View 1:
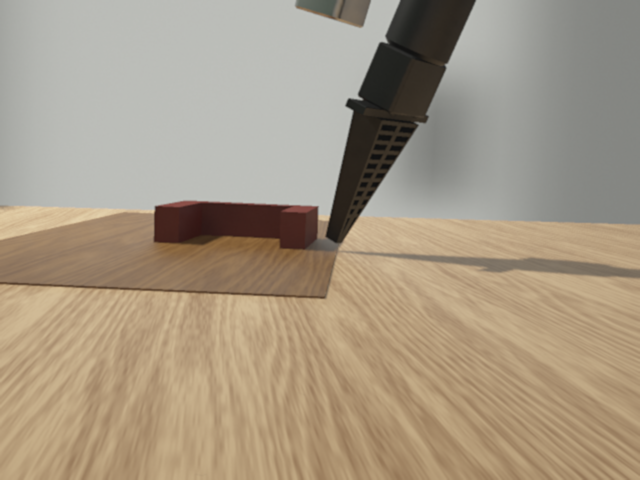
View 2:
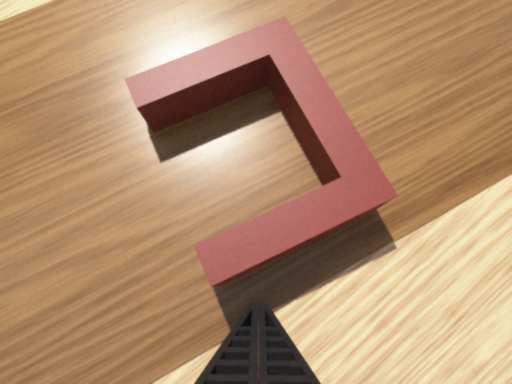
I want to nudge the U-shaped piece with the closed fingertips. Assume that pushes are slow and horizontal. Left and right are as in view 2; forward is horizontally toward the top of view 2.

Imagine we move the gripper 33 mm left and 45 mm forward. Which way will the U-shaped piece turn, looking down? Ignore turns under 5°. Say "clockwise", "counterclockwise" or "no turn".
clockwise
